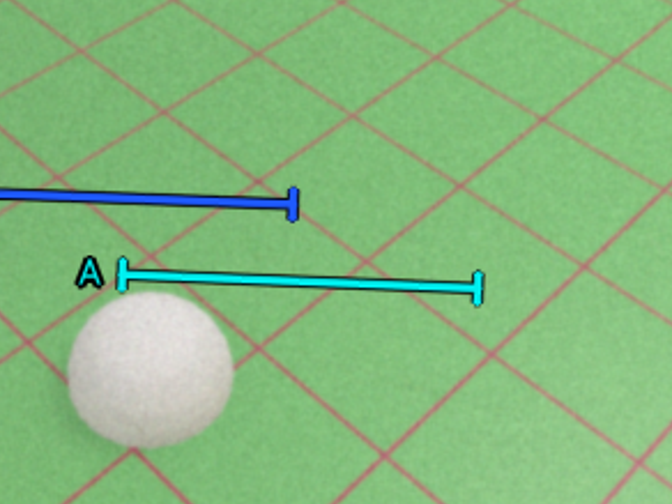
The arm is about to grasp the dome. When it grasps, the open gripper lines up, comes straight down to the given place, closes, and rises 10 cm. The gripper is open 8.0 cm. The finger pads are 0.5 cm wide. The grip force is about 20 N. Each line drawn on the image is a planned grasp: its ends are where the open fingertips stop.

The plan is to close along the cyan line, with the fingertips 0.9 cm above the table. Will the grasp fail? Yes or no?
Yes
